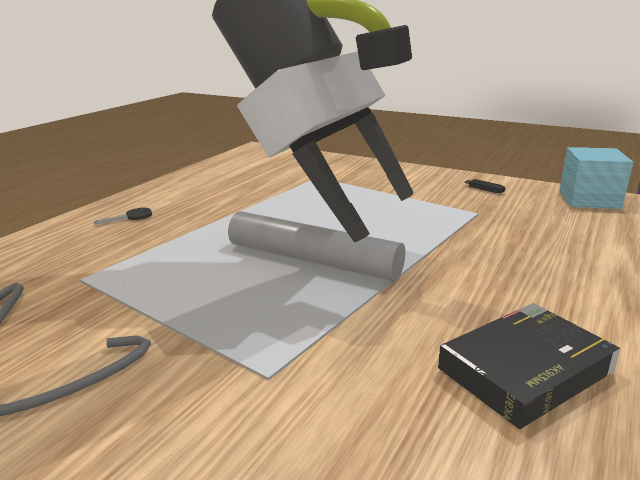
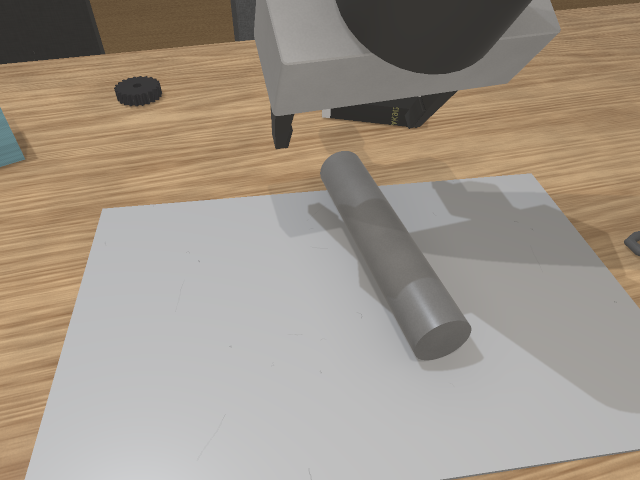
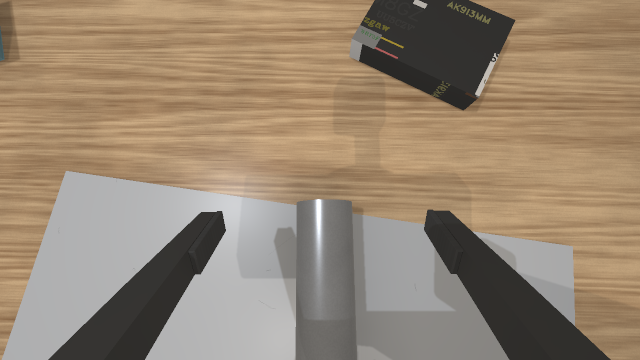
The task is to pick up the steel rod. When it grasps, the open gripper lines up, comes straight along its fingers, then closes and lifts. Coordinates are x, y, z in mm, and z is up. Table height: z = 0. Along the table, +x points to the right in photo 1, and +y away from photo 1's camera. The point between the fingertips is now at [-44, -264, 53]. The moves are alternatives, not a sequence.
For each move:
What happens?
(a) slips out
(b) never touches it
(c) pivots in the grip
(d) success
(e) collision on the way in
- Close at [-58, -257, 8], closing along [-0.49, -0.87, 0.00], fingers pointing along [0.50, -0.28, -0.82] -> c
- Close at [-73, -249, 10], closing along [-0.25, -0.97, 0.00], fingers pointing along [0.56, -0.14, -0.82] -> c
